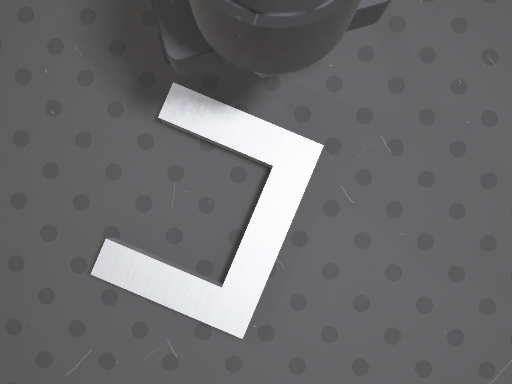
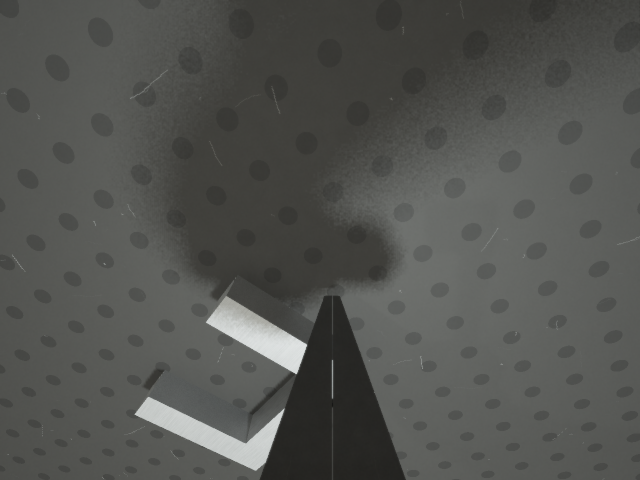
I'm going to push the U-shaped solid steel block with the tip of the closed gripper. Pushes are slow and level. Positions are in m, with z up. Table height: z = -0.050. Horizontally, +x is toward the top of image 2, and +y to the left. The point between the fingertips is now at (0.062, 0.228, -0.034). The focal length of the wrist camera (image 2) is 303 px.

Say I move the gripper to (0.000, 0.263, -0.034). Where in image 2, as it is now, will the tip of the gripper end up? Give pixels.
(281, 371)

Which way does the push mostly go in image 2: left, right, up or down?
down

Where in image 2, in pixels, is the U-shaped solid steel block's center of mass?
(260, 390)

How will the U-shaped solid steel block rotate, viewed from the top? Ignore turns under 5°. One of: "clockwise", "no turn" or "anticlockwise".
no turn

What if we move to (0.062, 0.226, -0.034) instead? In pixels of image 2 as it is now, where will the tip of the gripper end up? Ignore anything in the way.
(335, 300)
